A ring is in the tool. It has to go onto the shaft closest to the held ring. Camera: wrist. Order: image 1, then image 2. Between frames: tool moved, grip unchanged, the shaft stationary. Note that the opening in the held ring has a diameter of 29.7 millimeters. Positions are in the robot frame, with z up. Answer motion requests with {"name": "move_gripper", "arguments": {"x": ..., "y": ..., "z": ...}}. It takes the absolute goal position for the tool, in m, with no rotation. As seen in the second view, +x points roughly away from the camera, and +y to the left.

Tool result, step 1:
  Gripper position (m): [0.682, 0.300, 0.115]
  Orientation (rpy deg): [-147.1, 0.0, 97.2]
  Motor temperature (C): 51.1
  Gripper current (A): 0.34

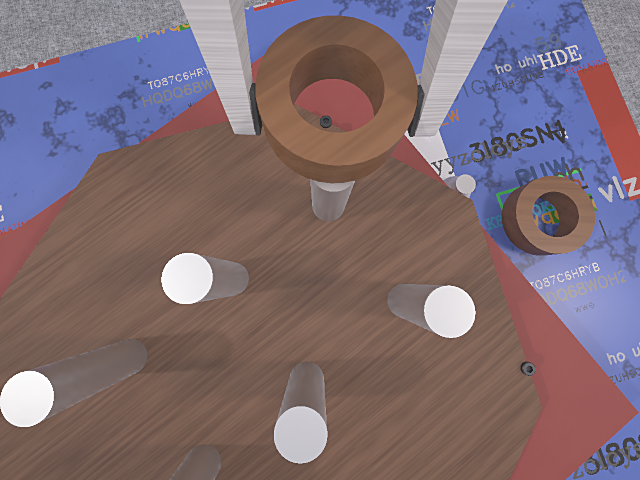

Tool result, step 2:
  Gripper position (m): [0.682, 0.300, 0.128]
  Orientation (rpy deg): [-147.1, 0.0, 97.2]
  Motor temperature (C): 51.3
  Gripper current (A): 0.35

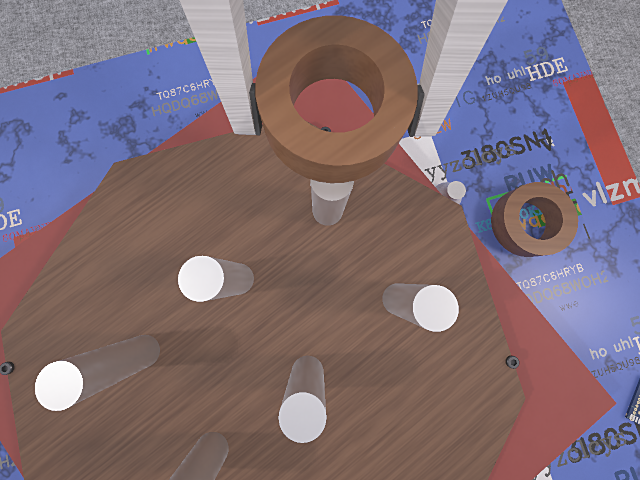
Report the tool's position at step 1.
[0.682, 0.300, 0.115]
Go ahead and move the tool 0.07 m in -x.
{"name": "move_gripper", "arguments": {"x": 0.612, "y": 0.300, "z": 0.128}}
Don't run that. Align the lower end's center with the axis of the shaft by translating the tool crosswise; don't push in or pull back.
{"name": "move_gripper", "arguments": {"x": 0.664, "y": 0.297, "z": 0.128}}
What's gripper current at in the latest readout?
0.35 A
